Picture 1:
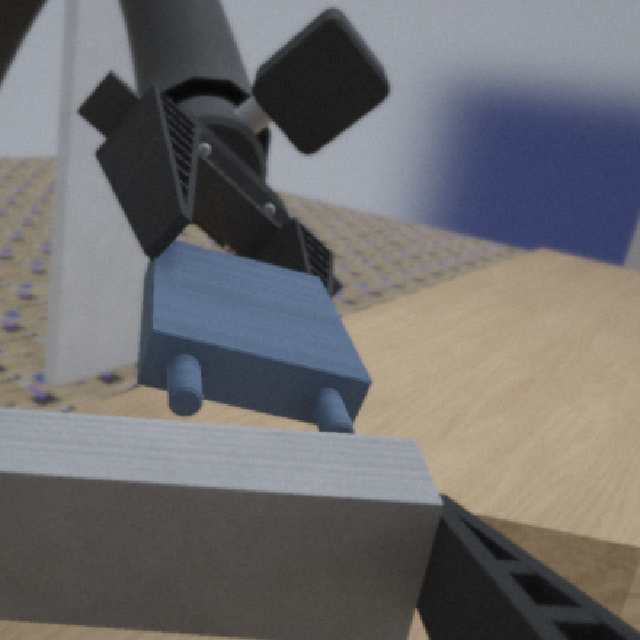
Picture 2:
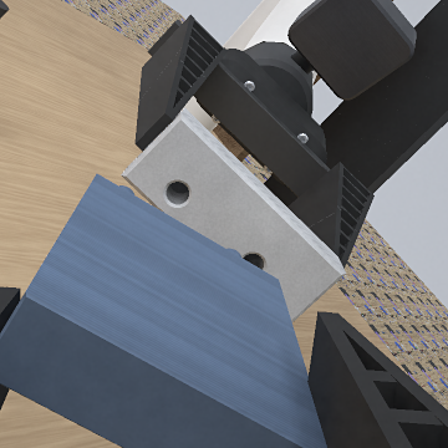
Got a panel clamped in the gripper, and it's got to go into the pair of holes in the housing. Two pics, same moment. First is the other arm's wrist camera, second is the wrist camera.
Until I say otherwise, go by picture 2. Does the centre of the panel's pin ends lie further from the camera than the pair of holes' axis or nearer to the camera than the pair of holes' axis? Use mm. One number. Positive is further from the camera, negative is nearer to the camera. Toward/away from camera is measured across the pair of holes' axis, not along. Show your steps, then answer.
Picture 2: tip at (176, 229), pair of holes at (215, 229)
Picture 1: tip at (263, 421), pair of holes at (191, 514)
Let g be the gap along the axis, d the offset away from picture 2's camera, and s the offset to the right in picture 2
s ≈ -10.6 mm
In picture 2 it looks 0.6 mm out along the axis: 0.3 g + 0.95 d + 0.09 s = 0.6
In picture 1 it looks 18.3 mm out along the axis: 0.64 g - 0.62 d + 0.45 s = 18.3
Solving: g = 28.8 mm, d = -7.5 mm
Final answer: -7.5

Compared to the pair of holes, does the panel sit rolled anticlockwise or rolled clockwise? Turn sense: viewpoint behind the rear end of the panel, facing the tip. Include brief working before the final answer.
Across its tip, its midline runs from (110, 191) to (239, 266)
Matched to the pair of holes, that would run from (120, 178) to (229, 277)
So it's rolled about 12° anticlockwise
Final answer: Anticlockwise

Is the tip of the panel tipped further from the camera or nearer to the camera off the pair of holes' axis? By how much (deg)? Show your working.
If it were straight, the panel would be seen about 18° from end-on
It's seen about 20° from end-on
Its rear end leans 20 - 18 = 2° further from the camera, so its tip points nearer to the camera
Final answer: Nearer, 2°

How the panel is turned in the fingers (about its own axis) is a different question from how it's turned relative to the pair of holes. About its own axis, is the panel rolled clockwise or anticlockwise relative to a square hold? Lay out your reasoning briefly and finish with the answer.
Across its tip, its midline runs from (110, 191) to (239, 266)
Square in the fingers, that would run from (100, 223) to (251, 235)
So it's rolled about 27° clockwise
Final answer: Clockwise
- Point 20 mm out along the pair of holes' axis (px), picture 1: (195, 441)
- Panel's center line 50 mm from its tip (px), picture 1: (239, 313)
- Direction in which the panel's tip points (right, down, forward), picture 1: [0.04, 0.43, -0.90]
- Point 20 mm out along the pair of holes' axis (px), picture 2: (213, 252)
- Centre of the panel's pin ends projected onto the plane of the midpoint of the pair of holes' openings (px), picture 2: (184, 200)
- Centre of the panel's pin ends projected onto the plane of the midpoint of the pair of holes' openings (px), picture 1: (272, 520)

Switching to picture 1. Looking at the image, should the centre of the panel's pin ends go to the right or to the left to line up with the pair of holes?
Left

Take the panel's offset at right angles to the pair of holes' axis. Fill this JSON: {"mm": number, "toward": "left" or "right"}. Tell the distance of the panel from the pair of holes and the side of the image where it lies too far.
{"mm": 12.9, "toward": "right"}
